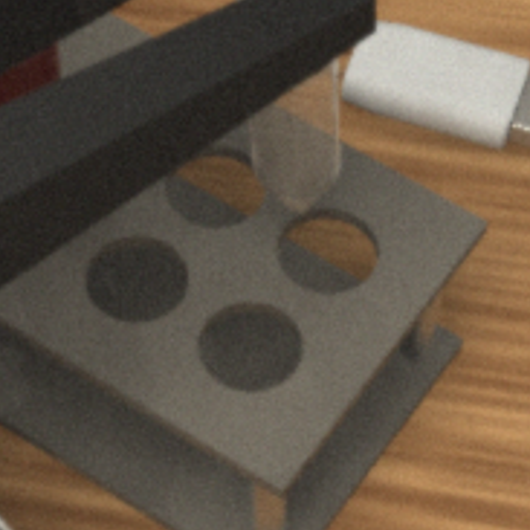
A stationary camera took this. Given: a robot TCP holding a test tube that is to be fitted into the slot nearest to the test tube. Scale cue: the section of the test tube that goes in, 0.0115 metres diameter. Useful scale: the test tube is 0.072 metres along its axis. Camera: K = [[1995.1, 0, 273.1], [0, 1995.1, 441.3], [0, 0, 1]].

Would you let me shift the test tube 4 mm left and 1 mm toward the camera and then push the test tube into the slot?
No. That move goes the wrong way. Tilt the test tube's upper end 4 degrees right and 4 degrees away from the camera, pivoting on its tip. Move the test tube 4 mm right and 1 mm toward the camera. Then guide it straight in.
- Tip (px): (299, 203)
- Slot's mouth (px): (327, 250)
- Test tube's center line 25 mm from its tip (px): (292, 98)
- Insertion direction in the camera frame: [-0.02, 0.48, 0.88]
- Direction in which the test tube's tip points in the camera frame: [0.05, 0.42, 0.91]
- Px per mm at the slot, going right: 7.1
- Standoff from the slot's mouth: 9 mm
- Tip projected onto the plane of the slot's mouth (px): (297, 240)
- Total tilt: 6 degrees
